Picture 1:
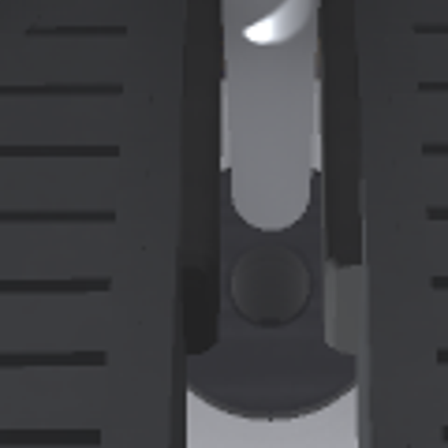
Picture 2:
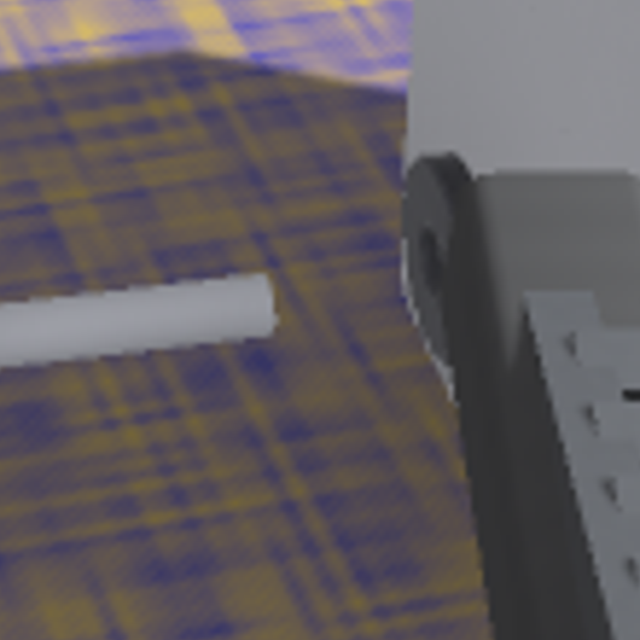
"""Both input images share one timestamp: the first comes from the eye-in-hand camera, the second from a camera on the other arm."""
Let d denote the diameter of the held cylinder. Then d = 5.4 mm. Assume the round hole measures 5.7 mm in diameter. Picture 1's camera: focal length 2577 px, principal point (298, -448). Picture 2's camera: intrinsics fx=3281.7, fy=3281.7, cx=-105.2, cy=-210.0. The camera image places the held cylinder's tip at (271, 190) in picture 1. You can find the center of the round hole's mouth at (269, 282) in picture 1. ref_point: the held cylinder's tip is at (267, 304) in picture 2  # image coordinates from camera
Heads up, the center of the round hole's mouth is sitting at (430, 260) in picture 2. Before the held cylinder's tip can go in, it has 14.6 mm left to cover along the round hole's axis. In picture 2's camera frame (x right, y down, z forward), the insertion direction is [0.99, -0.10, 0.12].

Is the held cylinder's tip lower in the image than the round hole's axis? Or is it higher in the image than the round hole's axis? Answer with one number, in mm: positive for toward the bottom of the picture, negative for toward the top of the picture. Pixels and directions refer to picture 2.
+2.1
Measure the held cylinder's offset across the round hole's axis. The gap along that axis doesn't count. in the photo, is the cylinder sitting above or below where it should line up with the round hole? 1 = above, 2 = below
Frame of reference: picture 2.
2
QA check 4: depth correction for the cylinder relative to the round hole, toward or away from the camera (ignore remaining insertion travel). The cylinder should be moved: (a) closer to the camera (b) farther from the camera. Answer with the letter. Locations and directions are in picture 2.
a
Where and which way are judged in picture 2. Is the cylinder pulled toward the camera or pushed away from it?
pushed
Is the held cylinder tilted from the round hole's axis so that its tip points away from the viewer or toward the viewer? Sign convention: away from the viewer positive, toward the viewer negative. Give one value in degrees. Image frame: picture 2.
0
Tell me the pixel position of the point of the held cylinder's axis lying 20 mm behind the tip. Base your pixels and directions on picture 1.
(270, 103)
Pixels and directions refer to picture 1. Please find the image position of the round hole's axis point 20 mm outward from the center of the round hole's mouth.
(269, 210)
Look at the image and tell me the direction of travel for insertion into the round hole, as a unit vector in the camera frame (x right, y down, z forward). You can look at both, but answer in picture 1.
[-0.01, 0.49, 0.87]
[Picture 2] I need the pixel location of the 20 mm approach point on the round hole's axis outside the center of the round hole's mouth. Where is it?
(207, 286)
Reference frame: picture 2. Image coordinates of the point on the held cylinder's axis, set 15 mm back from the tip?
(98, 324)
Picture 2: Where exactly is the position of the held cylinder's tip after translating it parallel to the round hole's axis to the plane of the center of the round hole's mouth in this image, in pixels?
(429, 285)
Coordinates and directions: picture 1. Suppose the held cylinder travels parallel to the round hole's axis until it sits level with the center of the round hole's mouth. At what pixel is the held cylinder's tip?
(271, 244)
